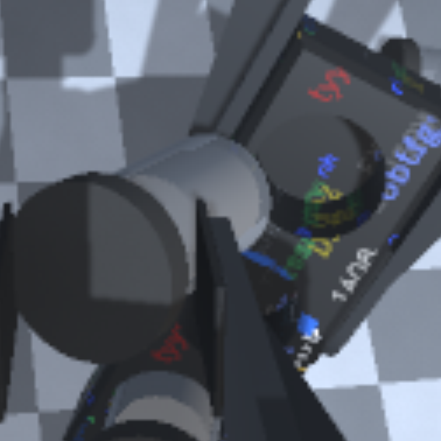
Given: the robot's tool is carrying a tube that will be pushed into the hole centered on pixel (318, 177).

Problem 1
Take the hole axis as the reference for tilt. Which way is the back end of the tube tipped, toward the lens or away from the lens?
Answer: Toward the lens
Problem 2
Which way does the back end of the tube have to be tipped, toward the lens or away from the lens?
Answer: Away from the lens
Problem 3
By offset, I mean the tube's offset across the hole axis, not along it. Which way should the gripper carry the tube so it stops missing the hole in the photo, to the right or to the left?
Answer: It should carry it to the right.
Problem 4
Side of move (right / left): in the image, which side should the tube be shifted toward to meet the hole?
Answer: Right
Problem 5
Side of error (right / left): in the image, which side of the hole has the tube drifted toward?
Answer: Left
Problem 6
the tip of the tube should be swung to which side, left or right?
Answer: left
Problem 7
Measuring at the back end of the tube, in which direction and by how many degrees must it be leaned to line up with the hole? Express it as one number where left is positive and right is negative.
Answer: -17°
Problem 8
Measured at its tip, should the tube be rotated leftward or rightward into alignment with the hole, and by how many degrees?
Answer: Leftward, 17°
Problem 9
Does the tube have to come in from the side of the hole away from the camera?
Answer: Yes
